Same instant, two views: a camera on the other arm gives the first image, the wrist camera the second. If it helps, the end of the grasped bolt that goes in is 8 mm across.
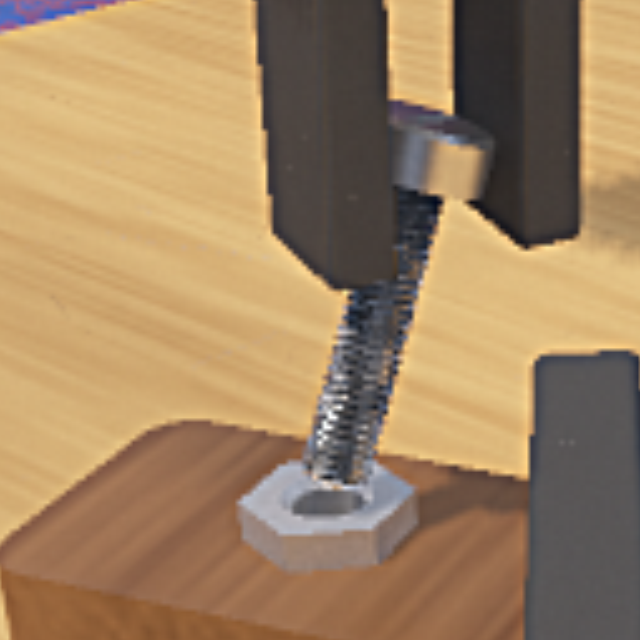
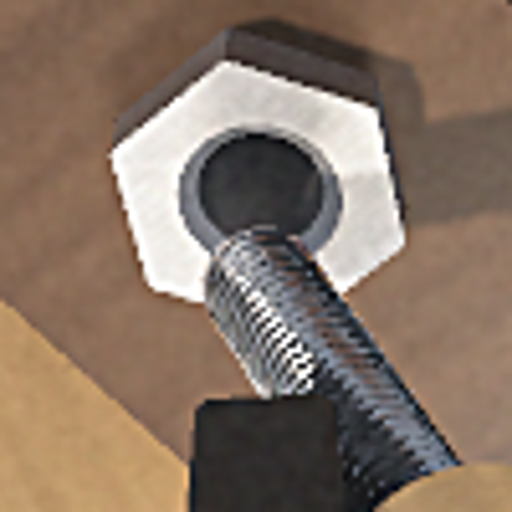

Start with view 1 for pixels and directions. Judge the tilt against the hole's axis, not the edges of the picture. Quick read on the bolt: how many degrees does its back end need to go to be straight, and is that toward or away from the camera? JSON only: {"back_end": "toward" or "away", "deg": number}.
{"back_end": "toward", "deg": 7.0}

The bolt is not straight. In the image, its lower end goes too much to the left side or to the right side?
left

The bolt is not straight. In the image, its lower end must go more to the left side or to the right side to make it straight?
right

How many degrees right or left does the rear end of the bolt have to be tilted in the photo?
18.9° left.

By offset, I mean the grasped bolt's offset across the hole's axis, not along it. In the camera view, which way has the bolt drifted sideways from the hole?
To the right

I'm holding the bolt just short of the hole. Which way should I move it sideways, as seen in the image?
Left.

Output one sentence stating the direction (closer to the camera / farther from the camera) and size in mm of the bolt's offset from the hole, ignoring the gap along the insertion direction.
The bolt is 3.5 mm closer to the camera.

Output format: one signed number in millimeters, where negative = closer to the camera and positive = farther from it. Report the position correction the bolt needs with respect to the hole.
3.5

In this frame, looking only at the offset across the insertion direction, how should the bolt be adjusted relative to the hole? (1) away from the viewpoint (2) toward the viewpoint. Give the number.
1
